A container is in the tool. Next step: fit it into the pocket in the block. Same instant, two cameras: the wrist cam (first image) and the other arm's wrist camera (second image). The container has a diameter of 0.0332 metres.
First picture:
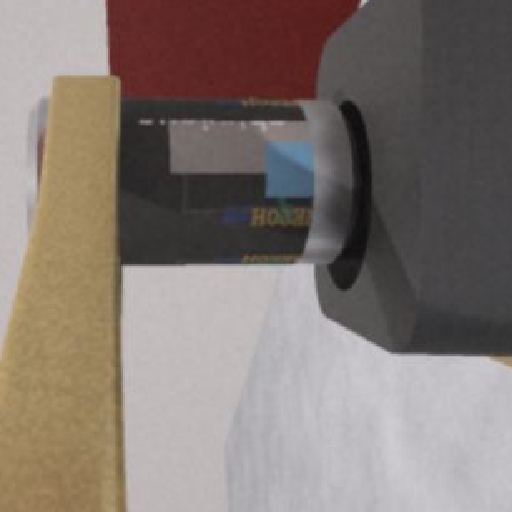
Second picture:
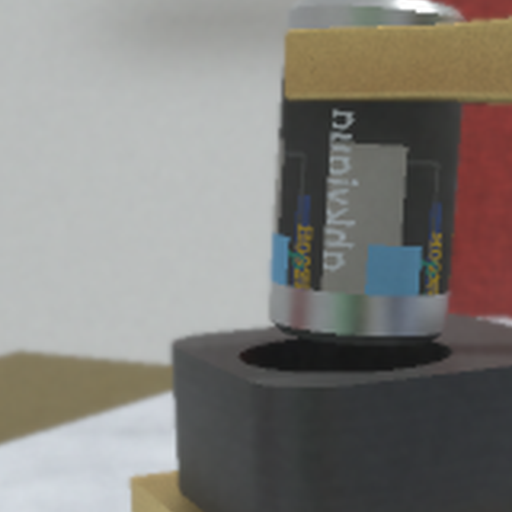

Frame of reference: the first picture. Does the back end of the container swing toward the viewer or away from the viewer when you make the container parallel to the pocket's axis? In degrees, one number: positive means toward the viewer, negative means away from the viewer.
-5
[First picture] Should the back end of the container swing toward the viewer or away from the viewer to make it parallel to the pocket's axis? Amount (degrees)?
5° away
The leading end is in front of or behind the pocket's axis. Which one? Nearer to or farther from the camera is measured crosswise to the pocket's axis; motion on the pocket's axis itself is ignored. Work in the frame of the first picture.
In front
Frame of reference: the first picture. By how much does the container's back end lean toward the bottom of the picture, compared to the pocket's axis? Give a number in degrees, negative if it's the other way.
1
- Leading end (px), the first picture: (332, 182)
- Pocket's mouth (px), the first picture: (342, 195)
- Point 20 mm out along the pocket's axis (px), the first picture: (246, 193)
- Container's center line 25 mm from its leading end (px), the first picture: (210, 182)
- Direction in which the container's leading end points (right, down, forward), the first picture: [1.00, 0.00, 0.07]
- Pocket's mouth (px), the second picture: (345, 352)
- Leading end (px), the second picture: (356, 332)
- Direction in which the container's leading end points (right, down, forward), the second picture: [-0.07, 0.99, 0.14]
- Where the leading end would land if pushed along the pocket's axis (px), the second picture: (356, 349)
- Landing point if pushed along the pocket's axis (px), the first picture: (347, 182)
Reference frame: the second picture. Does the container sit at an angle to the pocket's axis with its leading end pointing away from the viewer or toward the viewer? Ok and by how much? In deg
1° toward
